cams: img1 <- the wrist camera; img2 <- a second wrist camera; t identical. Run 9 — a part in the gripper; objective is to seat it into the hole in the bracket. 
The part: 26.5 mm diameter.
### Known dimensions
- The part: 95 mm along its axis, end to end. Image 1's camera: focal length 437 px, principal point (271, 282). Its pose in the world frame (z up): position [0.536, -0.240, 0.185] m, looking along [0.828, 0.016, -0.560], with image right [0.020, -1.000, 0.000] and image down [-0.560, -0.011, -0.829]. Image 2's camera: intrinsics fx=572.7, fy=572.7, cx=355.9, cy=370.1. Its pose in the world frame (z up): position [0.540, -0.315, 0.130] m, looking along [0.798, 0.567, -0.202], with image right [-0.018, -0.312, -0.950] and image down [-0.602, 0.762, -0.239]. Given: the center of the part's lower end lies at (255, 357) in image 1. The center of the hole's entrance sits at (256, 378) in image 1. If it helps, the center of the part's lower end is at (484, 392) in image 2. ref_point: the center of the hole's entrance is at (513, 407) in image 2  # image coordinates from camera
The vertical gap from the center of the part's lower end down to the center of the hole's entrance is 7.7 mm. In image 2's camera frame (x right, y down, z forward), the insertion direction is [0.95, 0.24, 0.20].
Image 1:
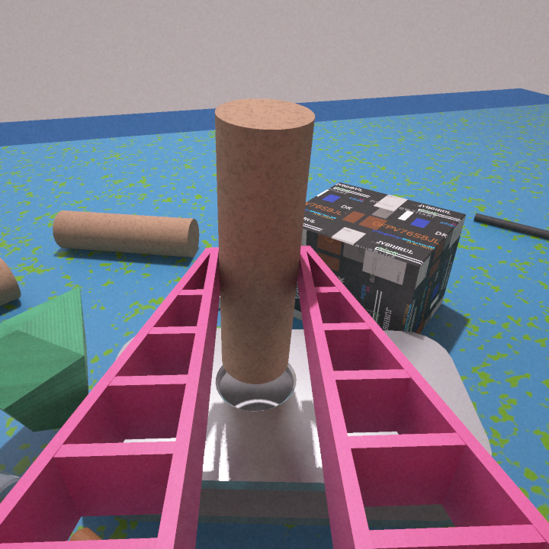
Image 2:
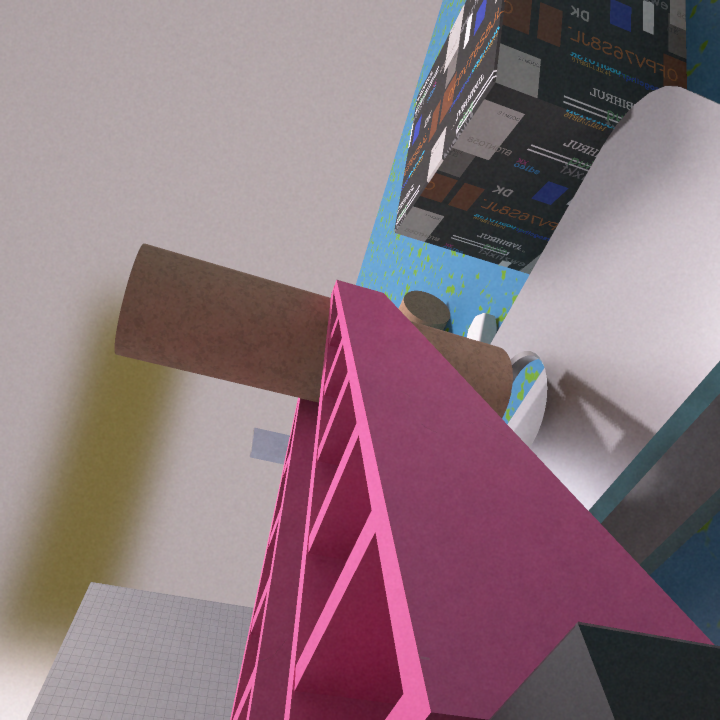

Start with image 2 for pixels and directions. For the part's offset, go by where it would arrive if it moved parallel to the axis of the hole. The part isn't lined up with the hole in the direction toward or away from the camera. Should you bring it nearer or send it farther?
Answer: Nearer
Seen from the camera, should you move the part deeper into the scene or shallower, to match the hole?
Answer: Shallower
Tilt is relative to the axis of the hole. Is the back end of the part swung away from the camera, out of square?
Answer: No
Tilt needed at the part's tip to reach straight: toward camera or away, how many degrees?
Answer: Toward, 5°
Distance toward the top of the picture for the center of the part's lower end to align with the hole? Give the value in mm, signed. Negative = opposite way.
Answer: -2
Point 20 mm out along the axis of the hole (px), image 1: (254, 341)
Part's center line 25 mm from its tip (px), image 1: (257, 310)
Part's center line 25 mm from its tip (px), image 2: (403, 371)
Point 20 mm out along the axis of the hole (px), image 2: (446, 390)
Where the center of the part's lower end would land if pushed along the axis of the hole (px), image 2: (509, 399)
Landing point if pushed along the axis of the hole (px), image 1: (255, 371)
